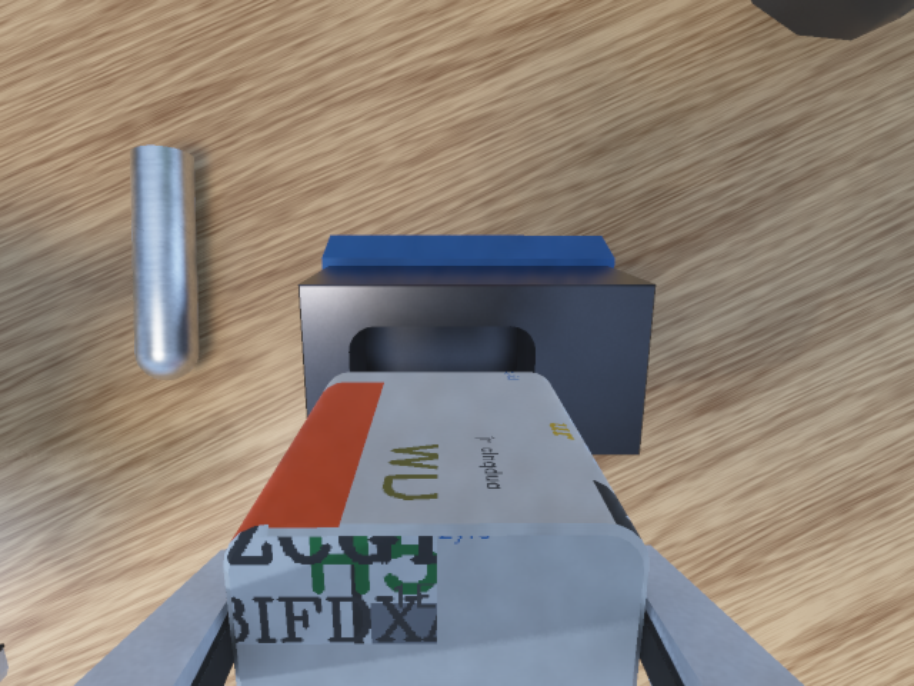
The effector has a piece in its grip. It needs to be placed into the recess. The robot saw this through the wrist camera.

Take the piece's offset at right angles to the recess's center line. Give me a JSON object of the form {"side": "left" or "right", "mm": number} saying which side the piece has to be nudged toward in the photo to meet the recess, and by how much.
{"side": "right", "mm": 0.9}
